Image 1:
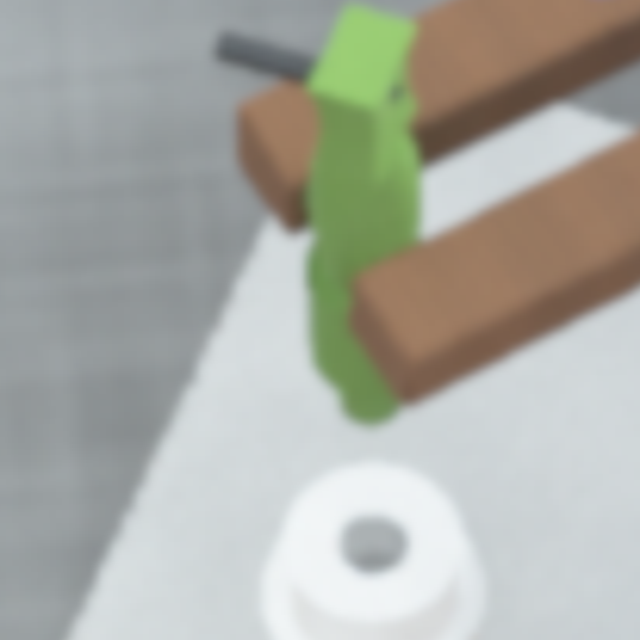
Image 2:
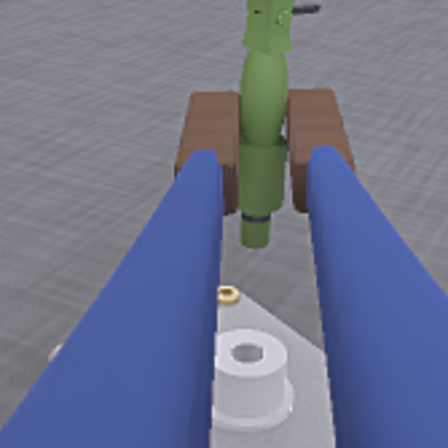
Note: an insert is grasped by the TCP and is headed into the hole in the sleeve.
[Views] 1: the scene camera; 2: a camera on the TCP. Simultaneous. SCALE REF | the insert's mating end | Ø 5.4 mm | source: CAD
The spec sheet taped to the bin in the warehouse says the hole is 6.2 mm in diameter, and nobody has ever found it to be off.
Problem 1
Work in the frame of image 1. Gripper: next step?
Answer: It's lined up and straight, so slide it straight in.
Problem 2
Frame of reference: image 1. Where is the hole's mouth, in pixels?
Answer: [372, 542]
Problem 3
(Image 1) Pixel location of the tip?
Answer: [371, 399]
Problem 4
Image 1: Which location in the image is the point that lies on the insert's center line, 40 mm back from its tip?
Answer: [363, 103]
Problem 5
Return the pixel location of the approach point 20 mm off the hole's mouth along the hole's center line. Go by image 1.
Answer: [369, 420]
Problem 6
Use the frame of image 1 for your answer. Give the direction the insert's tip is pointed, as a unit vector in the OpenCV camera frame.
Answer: [0.04, 0.45, 0.89]
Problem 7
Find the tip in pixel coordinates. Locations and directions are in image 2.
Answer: [254, 242]
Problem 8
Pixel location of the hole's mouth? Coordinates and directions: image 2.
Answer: [246, 352]
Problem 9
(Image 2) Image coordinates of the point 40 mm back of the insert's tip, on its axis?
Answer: [268, 24]
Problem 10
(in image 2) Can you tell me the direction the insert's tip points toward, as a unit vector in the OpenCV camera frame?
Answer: [-0.06, 0.96, 0.28]
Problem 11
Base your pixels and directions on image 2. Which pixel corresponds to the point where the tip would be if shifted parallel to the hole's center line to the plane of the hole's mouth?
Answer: [247, 353]
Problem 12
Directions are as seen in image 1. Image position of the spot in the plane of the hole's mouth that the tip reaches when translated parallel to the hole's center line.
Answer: [374, 539]
